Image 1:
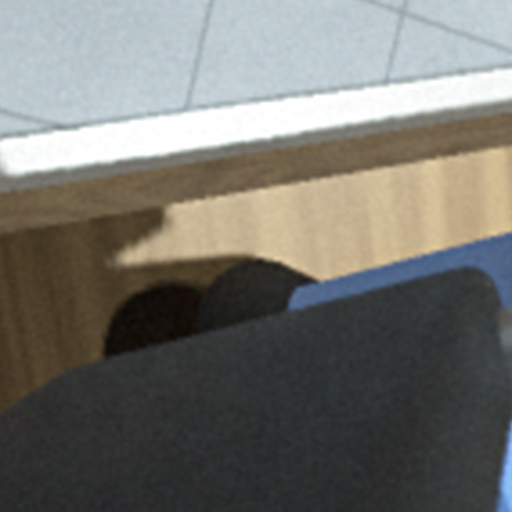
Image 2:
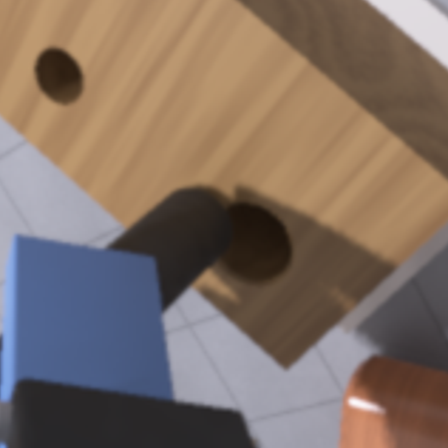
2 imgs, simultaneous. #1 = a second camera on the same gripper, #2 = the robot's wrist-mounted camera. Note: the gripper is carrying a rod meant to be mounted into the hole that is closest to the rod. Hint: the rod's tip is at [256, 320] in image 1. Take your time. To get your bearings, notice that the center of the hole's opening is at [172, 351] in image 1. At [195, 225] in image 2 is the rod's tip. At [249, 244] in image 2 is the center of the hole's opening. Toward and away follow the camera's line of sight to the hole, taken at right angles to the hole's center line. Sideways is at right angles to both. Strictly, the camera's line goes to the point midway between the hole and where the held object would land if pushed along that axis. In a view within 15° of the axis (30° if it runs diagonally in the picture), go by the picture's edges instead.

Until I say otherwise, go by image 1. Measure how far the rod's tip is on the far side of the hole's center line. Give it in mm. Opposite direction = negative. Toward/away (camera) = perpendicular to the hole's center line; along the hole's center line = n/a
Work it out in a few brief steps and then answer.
Image 1: tip at [256, 320], hole at [172, 351]
Image 2: tip at [195, 225], hole at [249, 244]
Let g be the gap along the axis, d the offset away from image 1's camera, and s the offset downward in image 1
s ≈ -7.9 mm
In image 1 it looks 6.0 mm out along the axis: 0.38 g + 0.92 d + 0.06 s = 6.0
In image 2 it looks 4.0 mm out along the axis: 0.61 g - 0.5 d - 0.61 s = 4.0
Solving: g = 3.3 mm, d = 5.7 mm
Answer: 5.7
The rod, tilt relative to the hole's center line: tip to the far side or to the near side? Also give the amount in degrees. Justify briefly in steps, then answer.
If it were straight, the rod would be seen about 25° from end-on
It's seen about 27° from end-on
Its rear end leans 27 - 25 = 2° to the far side, so its tip points to the near side
Answer: 2° to the near side
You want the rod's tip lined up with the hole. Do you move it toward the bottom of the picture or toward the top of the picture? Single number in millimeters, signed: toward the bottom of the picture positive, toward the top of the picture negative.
7.9
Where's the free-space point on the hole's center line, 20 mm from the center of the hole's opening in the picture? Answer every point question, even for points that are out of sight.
[235, 393]
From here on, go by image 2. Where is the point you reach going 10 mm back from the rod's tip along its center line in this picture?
[169, 249]
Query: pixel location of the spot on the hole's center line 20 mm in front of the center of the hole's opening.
[198, 299]
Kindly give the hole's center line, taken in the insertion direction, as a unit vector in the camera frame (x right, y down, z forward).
[0.55, -0.52, 0.65]
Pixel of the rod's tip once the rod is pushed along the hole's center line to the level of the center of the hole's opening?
[203, 217]
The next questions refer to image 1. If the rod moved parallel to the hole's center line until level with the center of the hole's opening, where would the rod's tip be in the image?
[246, 315]
